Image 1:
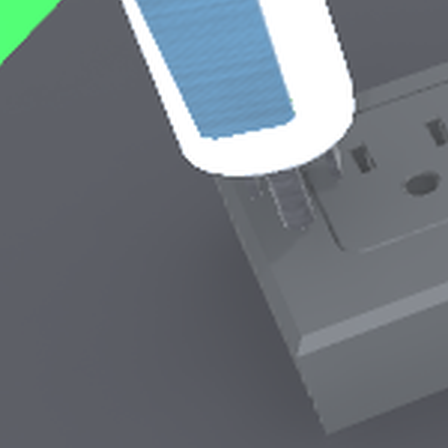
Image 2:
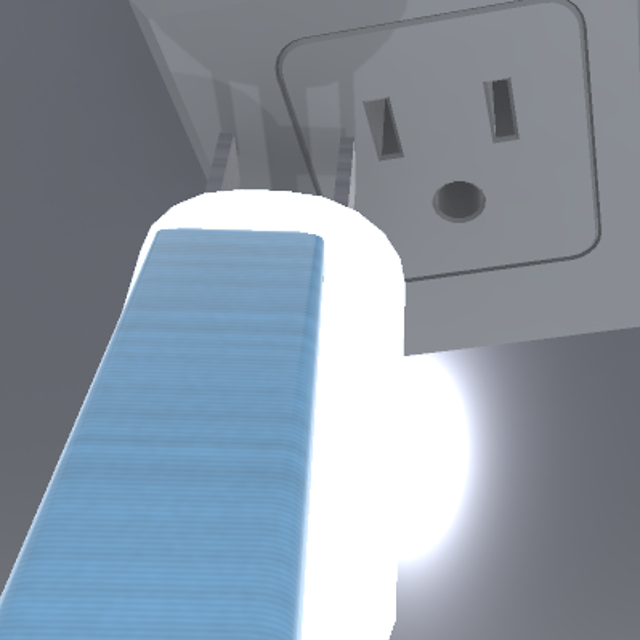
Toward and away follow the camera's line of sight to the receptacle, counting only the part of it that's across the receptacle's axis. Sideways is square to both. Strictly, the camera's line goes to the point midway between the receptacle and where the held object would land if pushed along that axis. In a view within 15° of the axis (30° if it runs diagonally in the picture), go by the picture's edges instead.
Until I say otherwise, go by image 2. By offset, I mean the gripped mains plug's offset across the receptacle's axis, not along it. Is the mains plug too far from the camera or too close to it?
Too far from the camera, by 6 mm.
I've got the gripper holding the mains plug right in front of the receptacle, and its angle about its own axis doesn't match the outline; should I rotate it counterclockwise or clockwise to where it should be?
Rotate it 13° counterclockwise.
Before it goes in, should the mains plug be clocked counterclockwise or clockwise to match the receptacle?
counterclockwise
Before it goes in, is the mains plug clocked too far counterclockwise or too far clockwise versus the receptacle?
clockwise
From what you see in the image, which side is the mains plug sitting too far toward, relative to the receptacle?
The left
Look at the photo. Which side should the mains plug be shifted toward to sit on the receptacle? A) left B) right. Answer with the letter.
B
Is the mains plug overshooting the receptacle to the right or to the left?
left
